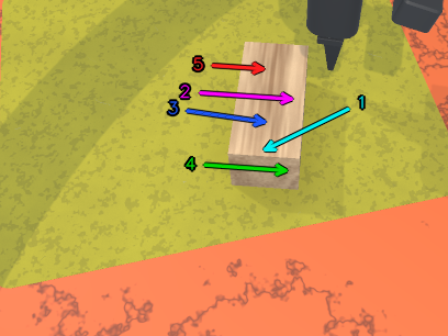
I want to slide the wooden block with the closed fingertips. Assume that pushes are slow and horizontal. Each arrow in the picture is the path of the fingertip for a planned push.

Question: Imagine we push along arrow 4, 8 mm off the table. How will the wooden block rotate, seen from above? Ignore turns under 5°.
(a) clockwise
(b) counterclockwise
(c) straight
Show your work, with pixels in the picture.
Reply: The push goes from (205, 164) to (285, 170).
In the picture, it goes mostly right.
The center of mass is at (270, 113). Projected to the push's height, it's at (271, 124).
The push's line passes below the center of mass.
Pushing right, below the center of mass, turns it counterclockwise.
Answer: b
